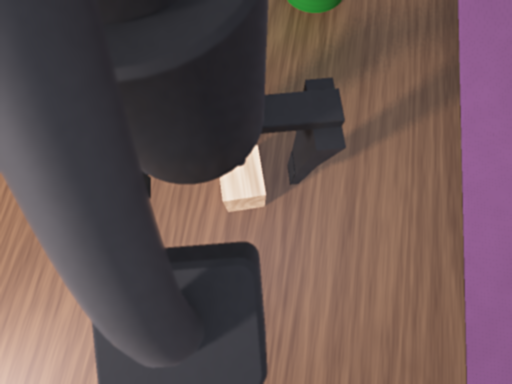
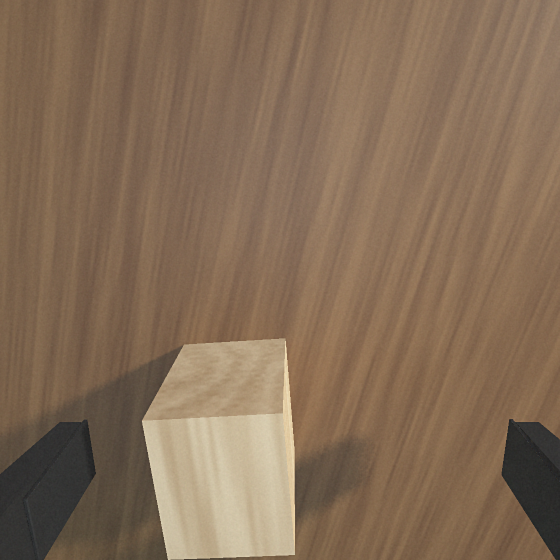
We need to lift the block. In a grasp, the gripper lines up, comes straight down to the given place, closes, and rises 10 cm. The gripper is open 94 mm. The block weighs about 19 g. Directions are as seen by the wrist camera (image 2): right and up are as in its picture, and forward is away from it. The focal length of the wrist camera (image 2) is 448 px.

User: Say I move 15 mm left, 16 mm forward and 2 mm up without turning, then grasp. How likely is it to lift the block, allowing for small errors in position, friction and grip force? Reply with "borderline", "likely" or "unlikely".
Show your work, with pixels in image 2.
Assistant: Open fingertips: (58, 418) and (415, 418)
Their height above the table: 7 mm
Way in: clear.
The fingers overlap it by 28 mm from their tips.
Width at the pads: 27 mm
Once gripped, the pads press on it head-on.
Weight: about 19 g
Center of mass: (233, 437), 2 mm horizontally from the middle of where it's gripped
The pads can hold that.
Answer: likely
